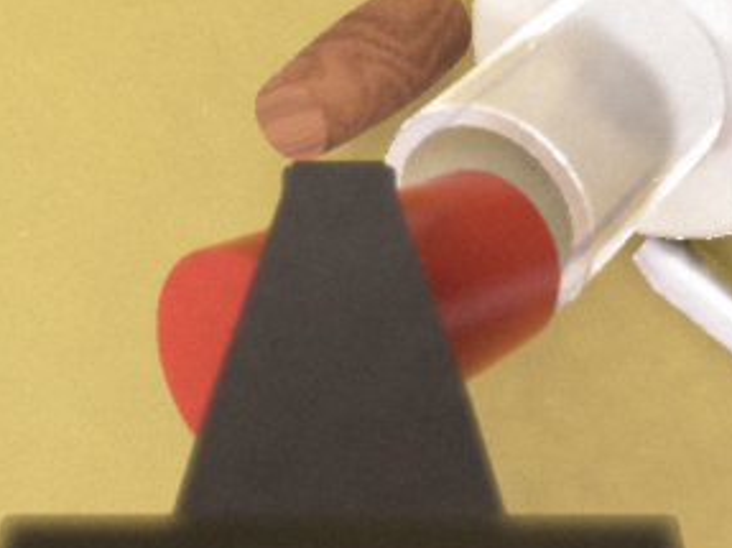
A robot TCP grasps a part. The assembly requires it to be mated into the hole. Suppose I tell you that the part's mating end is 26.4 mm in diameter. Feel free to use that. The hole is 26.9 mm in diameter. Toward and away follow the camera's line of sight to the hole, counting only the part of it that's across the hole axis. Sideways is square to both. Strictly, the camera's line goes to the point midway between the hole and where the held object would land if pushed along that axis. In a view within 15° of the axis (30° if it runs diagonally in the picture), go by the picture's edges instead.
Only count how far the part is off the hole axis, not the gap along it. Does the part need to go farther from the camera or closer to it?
Farther from the camera, by 3 mm.

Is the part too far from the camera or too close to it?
Too close to the camera, by 3 mm.

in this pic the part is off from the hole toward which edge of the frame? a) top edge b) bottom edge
b

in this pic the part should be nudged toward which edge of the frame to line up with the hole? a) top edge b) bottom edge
a

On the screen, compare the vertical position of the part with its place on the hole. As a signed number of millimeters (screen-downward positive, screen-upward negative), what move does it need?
-4 mm

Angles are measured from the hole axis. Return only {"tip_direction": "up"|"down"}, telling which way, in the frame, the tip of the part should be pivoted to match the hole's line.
{"tip_direction": "up"}
